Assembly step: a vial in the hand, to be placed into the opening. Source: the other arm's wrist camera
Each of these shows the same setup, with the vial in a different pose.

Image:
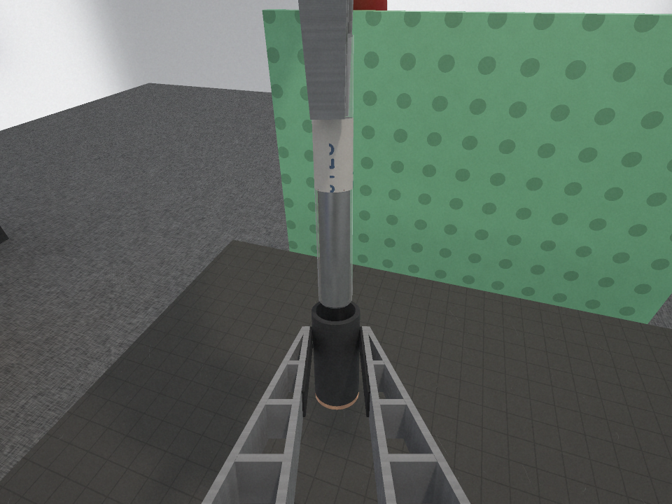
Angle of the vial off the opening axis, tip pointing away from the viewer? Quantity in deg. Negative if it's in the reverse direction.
0

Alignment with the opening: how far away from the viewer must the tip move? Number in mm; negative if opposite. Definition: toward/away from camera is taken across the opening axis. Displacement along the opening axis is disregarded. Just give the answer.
0

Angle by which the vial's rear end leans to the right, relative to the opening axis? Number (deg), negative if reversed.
0

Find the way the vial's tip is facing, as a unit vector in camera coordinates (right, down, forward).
[0.01, 0.92, 0.40]

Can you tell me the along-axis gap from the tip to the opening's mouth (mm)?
5 mm

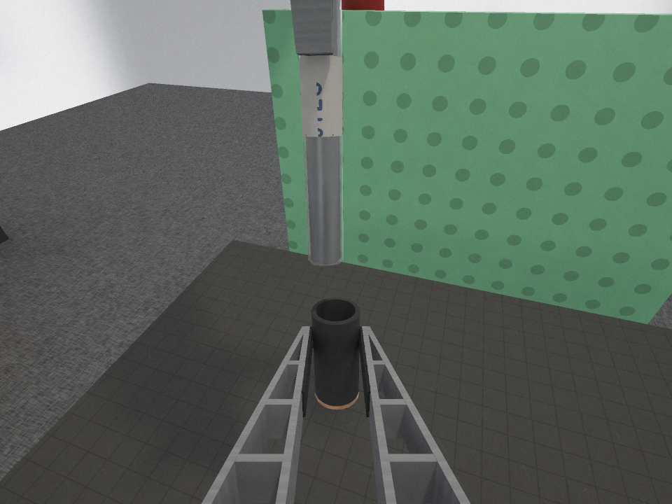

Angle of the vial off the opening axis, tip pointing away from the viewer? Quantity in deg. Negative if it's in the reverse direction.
-2

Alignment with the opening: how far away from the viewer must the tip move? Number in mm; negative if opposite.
-1

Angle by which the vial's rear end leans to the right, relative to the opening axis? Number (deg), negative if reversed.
0

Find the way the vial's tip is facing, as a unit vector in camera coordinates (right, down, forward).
[0.01, 0.93, 0.37]

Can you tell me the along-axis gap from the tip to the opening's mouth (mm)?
24 mm
